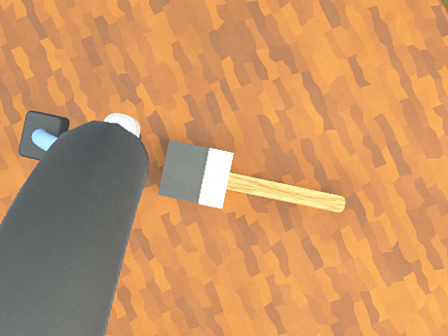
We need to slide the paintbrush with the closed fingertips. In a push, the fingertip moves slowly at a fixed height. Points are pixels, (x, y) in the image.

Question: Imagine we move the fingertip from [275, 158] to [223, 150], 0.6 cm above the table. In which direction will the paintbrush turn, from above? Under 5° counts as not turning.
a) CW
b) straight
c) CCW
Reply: c
